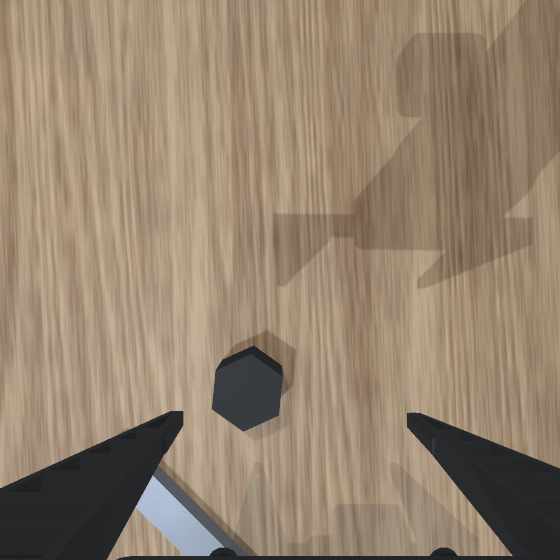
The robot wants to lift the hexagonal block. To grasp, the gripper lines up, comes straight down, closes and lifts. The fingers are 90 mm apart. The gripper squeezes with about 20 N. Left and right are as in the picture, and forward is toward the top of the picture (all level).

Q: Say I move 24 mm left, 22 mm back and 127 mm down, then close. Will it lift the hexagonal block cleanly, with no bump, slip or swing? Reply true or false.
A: true

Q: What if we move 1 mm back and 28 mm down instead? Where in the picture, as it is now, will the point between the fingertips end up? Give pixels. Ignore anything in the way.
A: [291, 398]

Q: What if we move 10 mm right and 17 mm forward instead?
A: [319, 377]

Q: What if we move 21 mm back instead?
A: [295, 470]
